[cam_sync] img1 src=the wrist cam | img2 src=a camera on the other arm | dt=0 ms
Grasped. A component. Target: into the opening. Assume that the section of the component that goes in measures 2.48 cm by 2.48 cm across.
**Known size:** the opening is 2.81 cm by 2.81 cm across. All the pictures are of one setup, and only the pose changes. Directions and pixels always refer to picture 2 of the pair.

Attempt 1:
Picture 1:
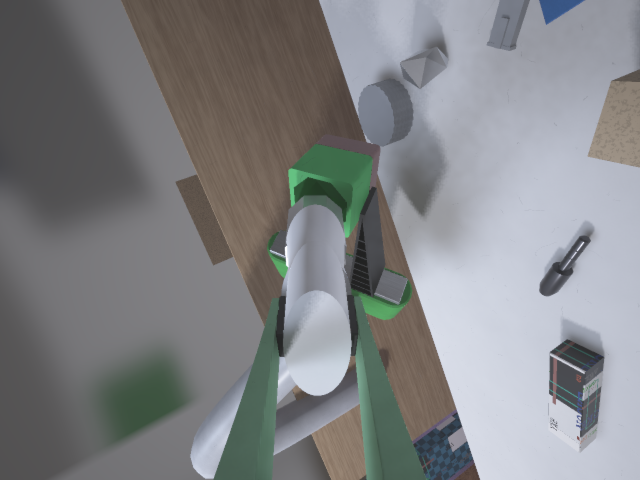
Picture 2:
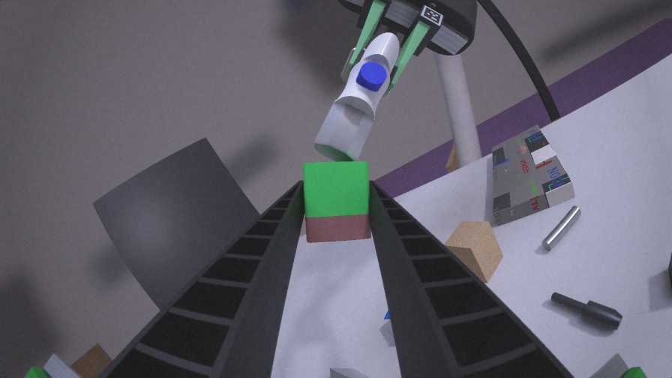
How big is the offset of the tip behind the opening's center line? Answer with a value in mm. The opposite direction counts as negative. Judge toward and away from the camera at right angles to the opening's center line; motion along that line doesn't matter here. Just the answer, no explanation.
-2.9
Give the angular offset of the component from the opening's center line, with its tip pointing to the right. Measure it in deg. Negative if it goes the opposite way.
-26
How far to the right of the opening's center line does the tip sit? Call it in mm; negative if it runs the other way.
0.8
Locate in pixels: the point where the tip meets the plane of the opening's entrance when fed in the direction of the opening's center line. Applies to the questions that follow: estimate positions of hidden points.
[334, 165]

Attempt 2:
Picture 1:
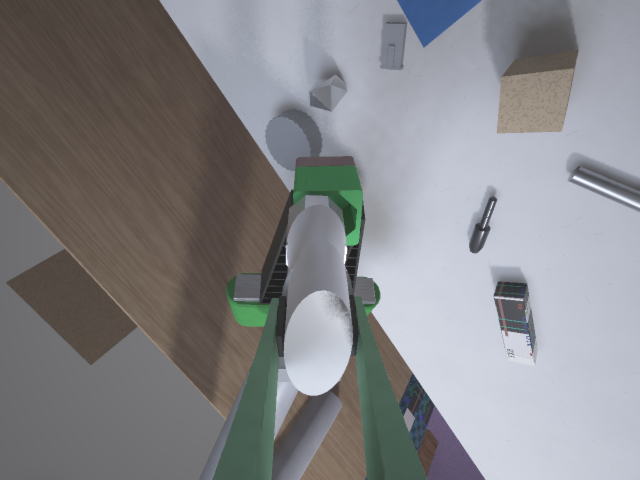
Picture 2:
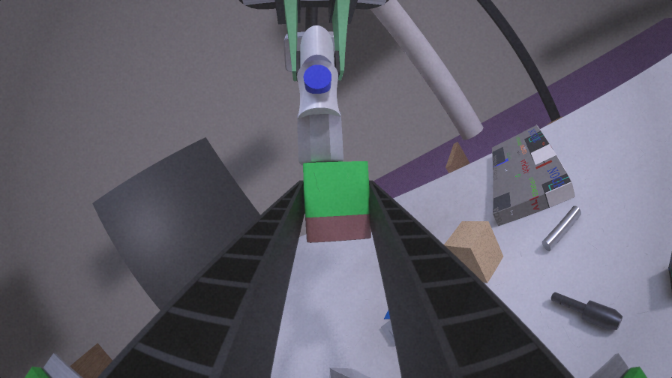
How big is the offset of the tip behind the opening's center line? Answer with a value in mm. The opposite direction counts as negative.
3.2
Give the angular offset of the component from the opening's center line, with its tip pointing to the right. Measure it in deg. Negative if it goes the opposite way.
0
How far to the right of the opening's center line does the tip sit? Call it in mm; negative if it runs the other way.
-6.5
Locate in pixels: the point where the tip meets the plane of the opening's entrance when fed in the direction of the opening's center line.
[321, 167]

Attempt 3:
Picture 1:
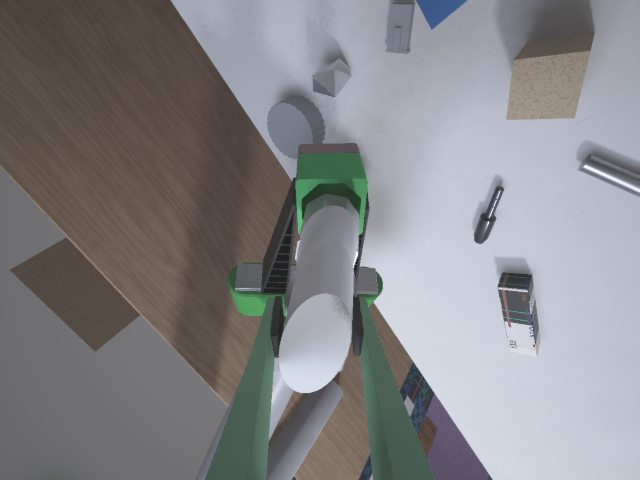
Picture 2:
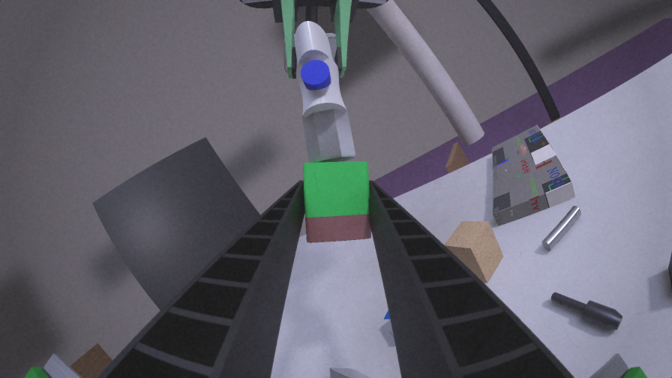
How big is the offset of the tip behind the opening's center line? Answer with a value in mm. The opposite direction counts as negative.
-2.3
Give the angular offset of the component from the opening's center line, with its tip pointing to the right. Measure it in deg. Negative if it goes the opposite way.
7
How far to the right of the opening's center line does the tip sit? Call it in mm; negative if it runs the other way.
0.3
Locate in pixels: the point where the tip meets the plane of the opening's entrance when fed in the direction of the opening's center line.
[333, 165]
